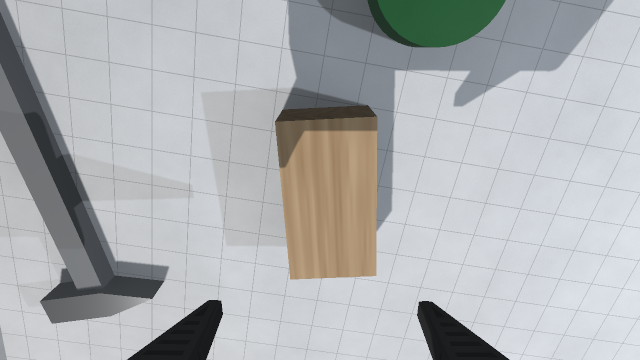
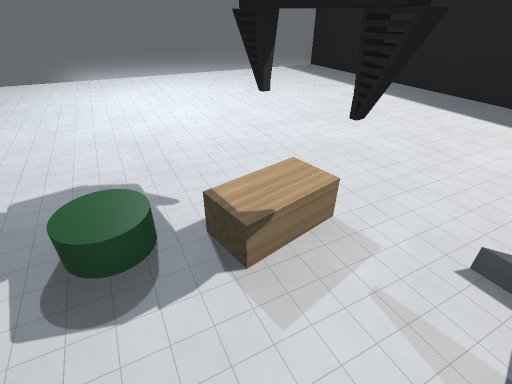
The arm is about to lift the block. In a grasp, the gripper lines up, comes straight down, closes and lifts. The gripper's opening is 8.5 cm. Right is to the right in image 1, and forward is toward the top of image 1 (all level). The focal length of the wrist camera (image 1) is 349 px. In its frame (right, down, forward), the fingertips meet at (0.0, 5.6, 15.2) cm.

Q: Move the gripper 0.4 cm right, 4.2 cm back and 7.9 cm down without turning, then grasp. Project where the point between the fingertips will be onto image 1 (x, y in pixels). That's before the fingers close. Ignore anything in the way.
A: (326, 277)

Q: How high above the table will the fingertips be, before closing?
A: 2.6 cm

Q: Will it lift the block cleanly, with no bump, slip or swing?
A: No.
